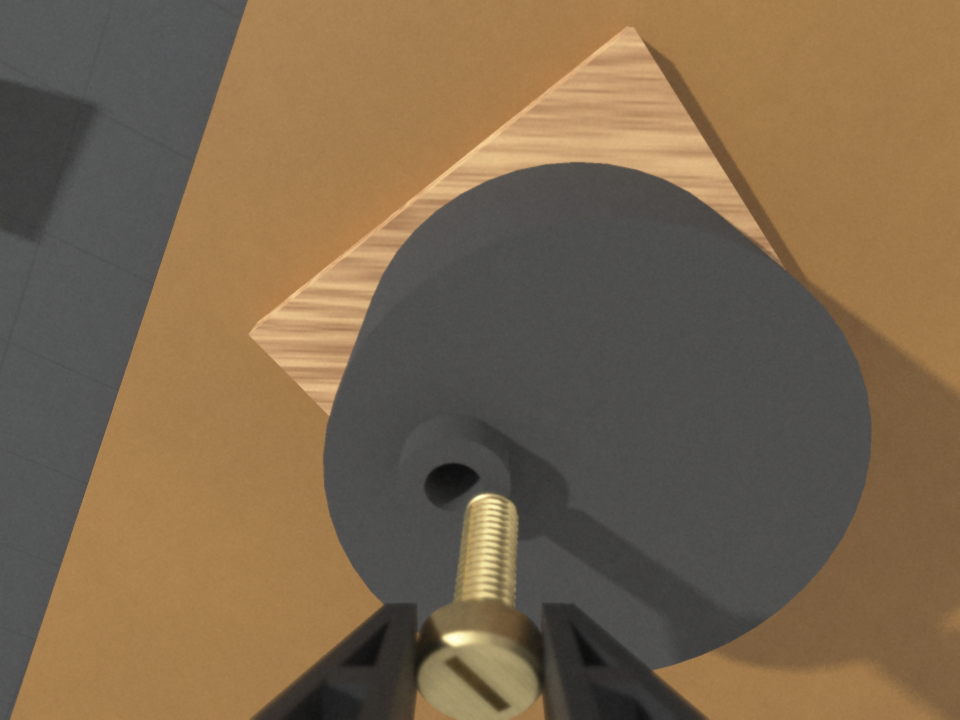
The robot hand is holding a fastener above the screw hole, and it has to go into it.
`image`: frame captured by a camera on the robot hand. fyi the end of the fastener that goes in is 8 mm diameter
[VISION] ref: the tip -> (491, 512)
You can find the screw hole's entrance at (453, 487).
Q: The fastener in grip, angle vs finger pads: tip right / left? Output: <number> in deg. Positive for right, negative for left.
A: 4

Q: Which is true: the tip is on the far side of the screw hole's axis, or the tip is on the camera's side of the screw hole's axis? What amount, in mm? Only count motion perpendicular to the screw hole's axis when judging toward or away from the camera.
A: 3.3 mm to the far side

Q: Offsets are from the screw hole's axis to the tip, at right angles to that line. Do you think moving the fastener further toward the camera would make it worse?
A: No

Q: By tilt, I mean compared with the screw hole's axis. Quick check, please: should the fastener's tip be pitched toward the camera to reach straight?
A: No

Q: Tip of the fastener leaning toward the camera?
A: Yes

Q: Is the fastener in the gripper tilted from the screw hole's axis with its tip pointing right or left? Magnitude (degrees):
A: 4 degrees right
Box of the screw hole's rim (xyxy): [424, 462, 482, 511]
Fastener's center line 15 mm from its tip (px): (485, 588)
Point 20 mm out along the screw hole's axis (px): (448, 581)
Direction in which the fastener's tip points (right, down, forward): [0.07, -0.47, 0.88]
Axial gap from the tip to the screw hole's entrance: 1.8 mm
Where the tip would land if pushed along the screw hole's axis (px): (491, 505)
